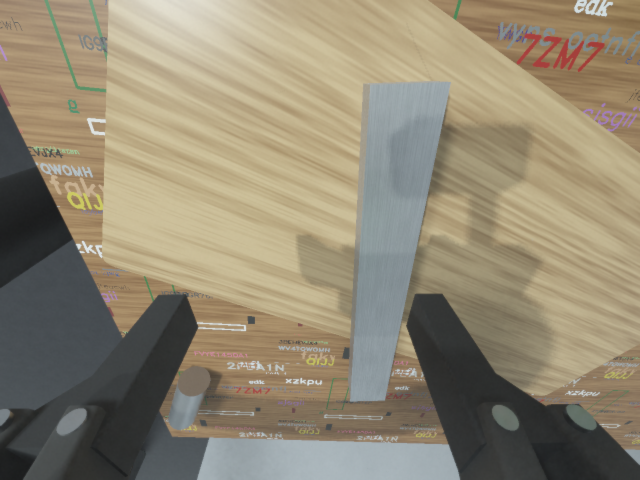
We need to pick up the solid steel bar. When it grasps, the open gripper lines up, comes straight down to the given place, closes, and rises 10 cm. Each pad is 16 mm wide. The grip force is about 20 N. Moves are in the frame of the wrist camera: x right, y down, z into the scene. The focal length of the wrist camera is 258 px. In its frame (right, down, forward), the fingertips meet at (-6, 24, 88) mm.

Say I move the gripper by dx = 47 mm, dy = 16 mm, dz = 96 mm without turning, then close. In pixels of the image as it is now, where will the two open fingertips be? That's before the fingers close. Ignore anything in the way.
(325, 296) and (429, 295)

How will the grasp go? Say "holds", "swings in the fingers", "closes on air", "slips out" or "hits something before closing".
holds
